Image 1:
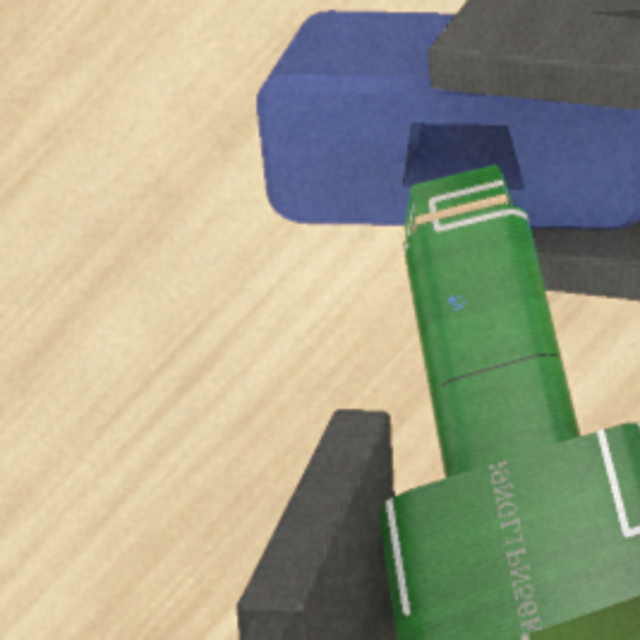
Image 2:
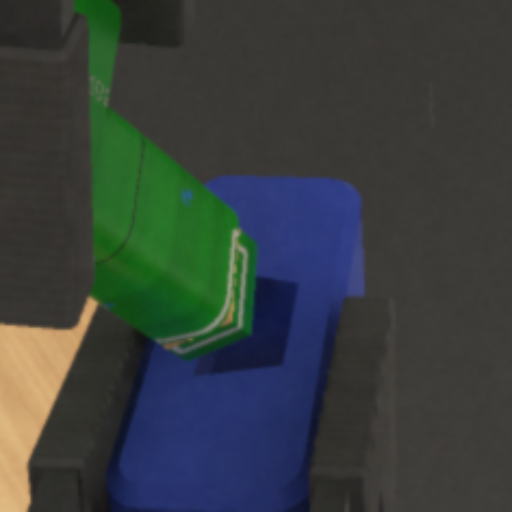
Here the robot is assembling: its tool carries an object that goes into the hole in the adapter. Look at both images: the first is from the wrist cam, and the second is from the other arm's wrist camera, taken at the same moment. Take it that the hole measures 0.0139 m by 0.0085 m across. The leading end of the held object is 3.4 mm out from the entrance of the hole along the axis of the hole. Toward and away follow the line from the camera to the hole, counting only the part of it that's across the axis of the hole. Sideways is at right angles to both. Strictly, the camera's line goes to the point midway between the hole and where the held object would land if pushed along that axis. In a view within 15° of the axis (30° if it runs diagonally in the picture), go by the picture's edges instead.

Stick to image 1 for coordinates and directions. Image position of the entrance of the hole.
x=461, y=156

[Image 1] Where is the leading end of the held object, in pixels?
x=456, y=192

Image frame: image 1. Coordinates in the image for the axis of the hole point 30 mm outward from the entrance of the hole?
x=389, y=337

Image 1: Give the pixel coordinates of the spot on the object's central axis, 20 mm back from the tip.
x=491, y=354

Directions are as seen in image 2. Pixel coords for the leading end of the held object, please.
x=225, y=296

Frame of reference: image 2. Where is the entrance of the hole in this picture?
x=249, y=321

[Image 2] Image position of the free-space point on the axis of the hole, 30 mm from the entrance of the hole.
x=230, y=86

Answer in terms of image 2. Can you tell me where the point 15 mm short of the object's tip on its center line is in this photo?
x=145, y=237

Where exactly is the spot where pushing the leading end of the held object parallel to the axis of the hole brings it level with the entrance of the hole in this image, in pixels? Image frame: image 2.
x=227, y=321

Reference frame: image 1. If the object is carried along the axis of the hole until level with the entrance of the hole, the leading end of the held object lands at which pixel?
x=463, y=173

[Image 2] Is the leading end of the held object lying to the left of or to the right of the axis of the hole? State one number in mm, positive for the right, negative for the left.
-2.2

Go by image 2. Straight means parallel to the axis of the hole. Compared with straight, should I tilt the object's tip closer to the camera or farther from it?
Closer to the camera.

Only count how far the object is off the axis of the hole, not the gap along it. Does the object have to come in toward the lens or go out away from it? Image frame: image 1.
in

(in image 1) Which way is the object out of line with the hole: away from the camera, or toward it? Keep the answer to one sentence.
It is out of line away from the camera.
